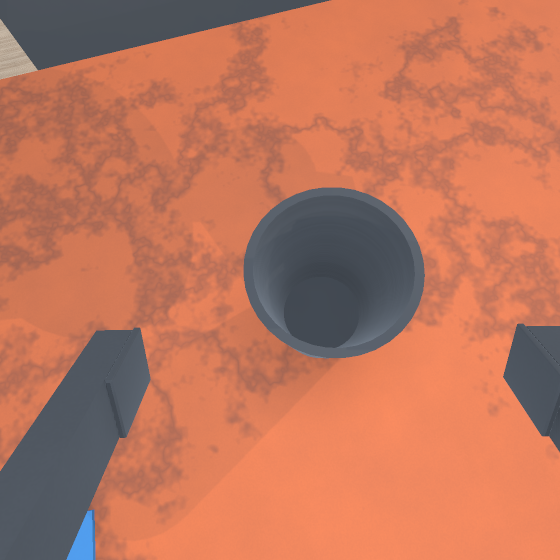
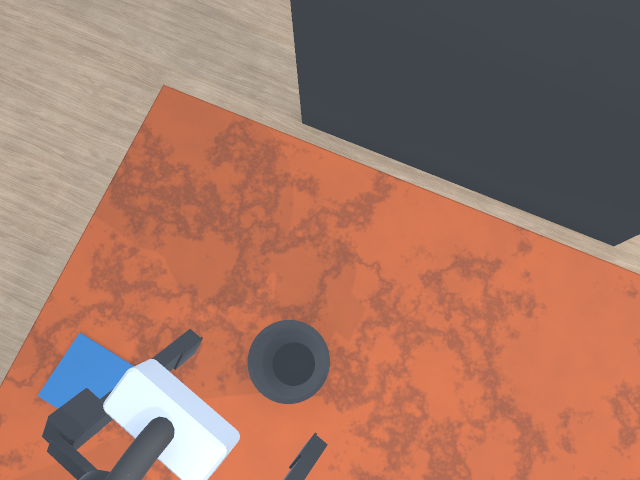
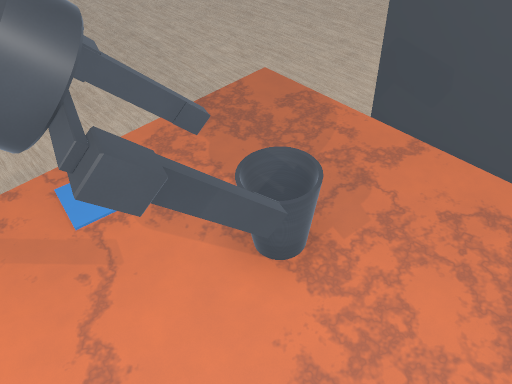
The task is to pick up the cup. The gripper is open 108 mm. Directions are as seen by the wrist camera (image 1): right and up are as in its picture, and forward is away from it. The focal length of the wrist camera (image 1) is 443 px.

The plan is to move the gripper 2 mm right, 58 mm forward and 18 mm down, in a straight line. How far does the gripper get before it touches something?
All the way
